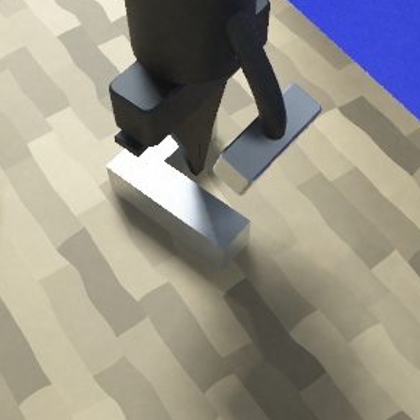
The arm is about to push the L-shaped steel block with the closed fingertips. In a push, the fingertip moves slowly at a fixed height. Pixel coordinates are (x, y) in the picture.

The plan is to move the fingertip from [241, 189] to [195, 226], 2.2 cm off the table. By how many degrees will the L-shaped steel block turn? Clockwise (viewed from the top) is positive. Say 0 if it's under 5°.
23
